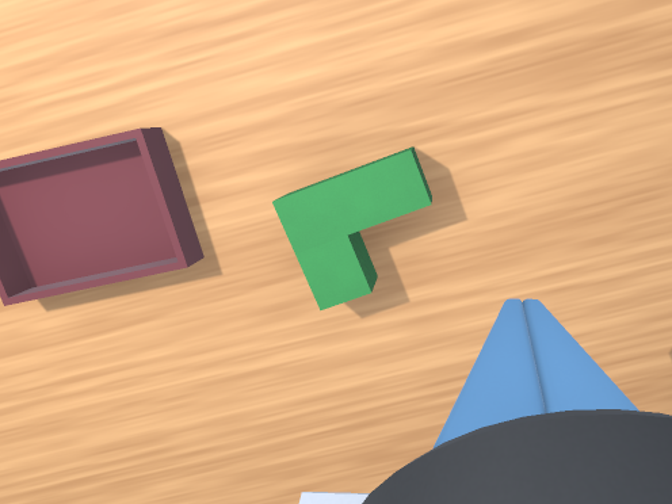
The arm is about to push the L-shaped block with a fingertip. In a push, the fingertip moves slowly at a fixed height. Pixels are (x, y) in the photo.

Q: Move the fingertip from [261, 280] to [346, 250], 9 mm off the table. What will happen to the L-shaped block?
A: It slides, and turns counterclockwise by about 25° (seen from above).
